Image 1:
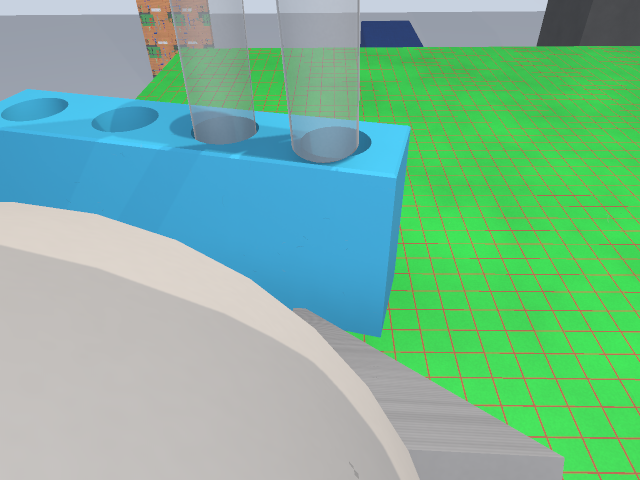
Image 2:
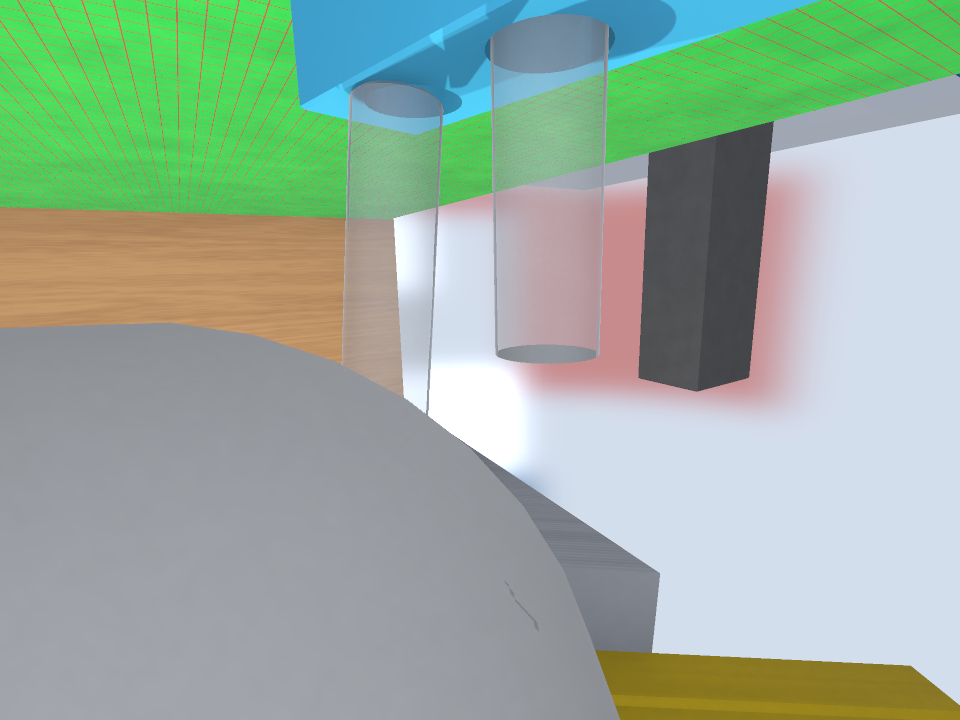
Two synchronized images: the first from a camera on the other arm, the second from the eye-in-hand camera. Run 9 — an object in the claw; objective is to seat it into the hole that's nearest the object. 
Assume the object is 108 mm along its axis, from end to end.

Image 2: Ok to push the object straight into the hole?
Not yet. Tilt the object's back end 5 degrees to the right and 5 degrees further from the camera, pivoting on its tip. Move the object 4.0 mm to the right and 5.6 mm further from the camera. Then push it straight in.
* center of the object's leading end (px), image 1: (325, 145)
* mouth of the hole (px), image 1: (335, 141)
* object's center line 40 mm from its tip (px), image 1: (318, 19)
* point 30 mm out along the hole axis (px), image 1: (336, 50)
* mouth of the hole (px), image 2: (413, 103)
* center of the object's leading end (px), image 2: (397, 101)
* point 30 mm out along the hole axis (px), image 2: (419, 226)
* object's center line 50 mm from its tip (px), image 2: (389, 310)
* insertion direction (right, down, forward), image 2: [-0.02, -0.98, -0.20]
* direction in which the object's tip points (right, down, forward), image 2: [0.06, -0.99, -0.10]
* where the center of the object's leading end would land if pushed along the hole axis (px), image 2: (396, 94)
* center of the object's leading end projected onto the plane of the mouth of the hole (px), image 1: (325, 149)
